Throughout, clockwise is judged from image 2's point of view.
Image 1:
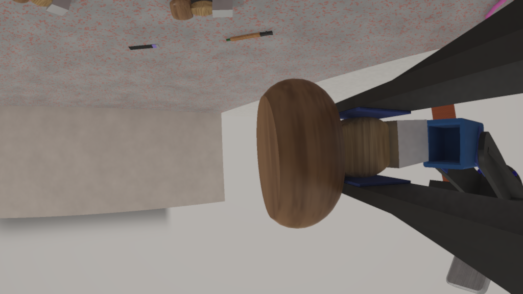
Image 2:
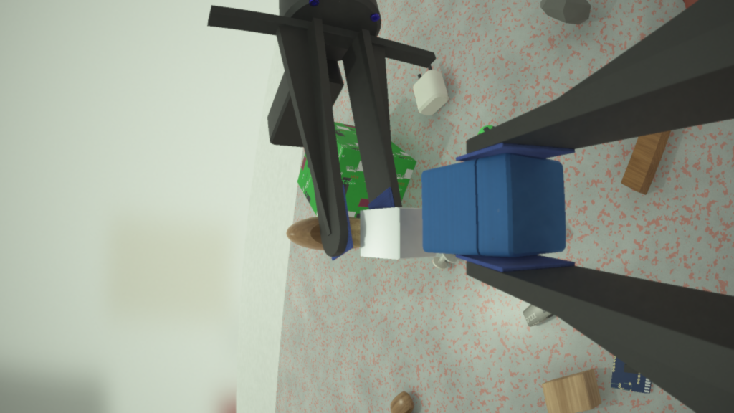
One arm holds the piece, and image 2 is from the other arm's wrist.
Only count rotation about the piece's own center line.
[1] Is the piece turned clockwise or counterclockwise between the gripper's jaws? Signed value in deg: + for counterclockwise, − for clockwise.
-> 0
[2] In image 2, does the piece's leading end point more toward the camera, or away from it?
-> Toward
